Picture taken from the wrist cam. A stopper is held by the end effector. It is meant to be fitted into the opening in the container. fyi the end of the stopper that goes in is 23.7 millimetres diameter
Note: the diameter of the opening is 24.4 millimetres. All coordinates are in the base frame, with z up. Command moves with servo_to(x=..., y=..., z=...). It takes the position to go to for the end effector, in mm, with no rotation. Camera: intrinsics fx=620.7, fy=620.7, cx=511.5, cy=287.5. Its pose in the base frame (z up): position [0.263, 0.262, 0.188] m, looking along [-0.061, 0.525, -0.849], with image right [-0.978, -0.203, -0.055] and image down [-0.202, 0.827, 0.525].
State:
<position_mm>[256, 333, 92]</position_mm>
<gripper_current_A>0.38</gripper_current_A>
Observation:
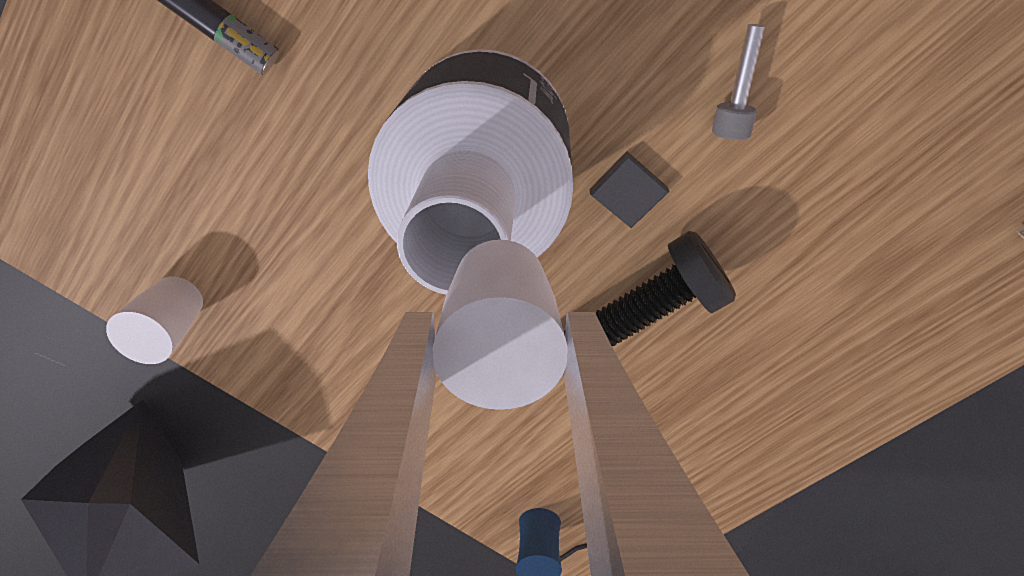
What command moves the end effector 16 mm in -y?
servo_to(x=256, y=317, z=92)
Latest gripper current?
0.38 A
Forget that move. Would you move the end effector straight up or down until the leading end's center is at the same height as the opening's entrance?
servo_to(x=256, y=333, z=81)
